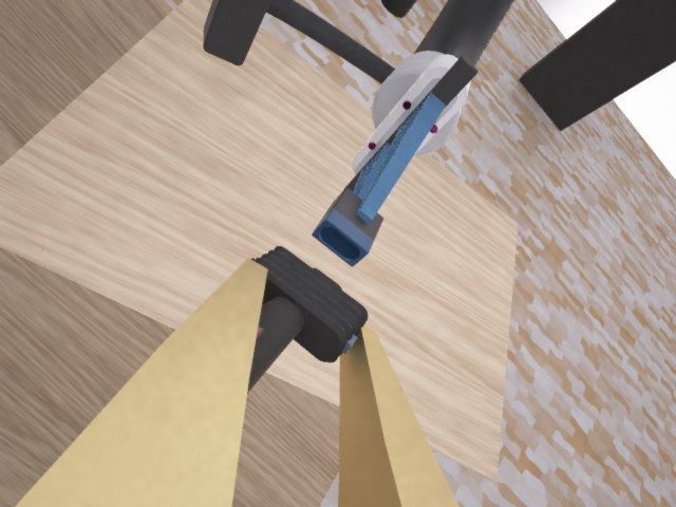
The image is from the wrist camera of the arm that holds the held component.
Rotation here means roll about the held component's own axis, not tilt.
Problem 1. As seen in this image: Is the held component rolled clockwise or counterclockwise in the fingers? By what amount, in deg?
Counterclockwise, 19°

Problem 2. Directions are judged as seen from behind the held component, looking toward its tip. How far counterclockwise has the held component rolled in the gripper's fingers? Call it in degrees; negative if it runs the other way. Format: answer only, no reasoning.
+19

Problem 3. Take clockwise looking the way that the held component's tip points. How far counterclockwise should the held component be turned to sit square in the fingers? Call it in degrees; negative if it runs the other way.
-19
